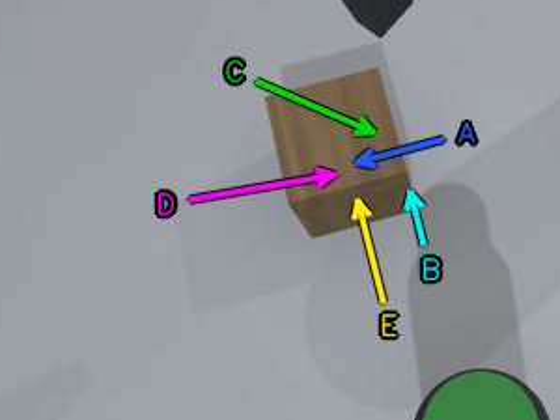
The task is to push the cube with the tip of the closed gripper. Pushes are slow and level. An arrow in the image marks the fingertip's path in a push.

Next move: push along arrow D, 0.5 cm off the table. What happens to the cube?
It slides along with almost no turn.
